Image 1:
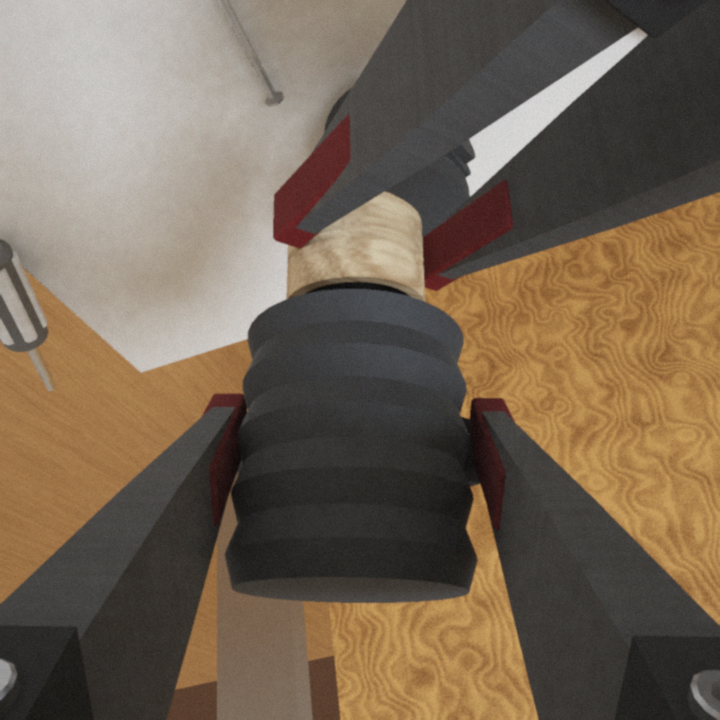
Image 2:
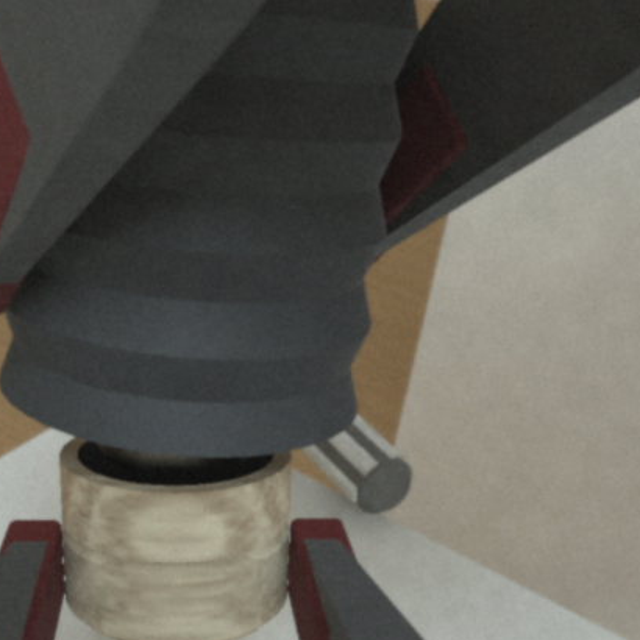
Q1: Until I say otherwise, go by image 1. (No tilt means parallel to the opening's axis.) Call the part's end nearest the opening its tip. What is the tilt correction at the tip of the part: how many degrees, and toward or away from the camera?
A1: 6.7° toward the camera
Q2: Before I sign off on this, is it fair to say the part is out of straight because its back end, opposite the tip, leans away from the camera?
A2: No
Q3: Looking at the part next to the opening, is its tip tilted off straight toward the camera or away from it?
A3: Its tip is tilted off away from the camera.
